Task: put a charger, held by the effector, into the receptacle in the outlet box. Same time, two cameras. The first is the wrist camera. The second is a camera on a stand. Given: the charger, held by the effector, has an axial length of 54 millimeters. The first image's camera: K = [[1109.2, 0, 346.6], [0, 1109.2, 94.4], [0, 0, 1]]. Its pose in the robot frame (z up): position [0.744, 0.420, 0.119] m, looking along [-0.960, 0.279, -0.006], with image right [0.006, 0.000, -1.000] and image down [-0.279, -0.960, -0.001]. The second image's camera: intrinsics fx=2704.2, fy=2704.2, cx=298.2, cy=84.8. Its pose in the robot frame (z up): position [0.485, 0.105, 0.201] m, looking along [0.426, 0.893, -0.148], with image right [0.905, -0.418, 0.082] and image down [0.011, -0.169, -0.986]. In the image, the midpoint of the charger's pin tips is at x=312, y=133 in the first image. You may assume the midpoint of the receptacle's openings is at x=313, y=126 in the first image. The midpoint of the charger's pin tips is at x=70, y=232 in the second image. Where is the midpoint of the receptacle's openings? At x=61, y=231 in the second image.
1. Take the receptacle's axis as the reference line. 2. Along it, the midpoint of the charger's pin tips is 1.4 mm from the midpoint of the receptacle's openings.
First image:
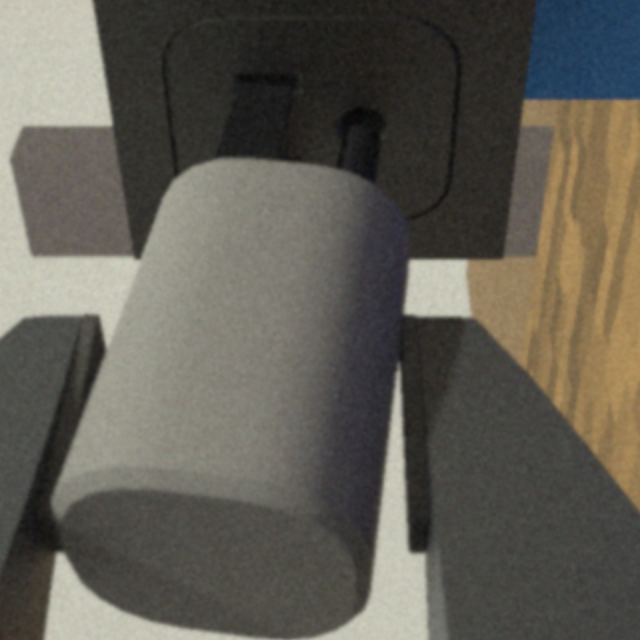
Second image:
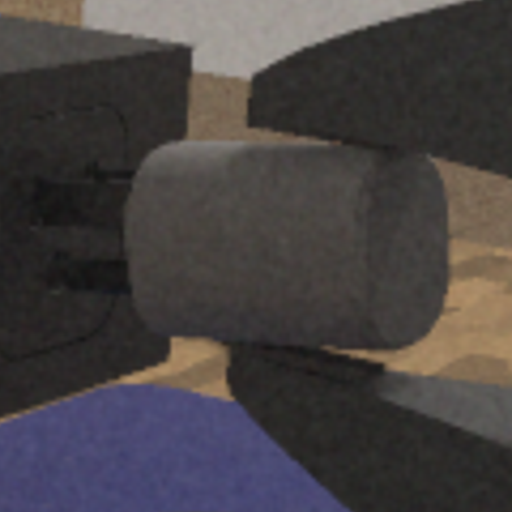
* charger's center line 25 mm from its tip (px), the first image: x=274, y=296
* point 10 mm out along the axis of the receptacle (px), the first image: x=311, y=183
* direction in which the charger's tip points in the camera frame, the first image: [0.13, -0.63, 0.77]
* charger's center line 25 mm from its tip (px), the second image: x=221, y=239
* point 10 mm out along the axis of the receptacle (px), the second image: x=121, y=243
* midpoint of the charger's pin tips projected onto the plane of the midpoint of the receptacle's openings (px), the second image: x=62, y=231
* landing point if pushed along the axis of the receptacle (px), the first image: x=313, y=125

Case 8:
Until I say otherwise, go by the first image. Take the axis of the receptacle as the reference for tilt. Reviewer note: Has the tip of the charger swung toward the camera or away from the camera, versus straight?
The tip has swung 2° toward the camera.
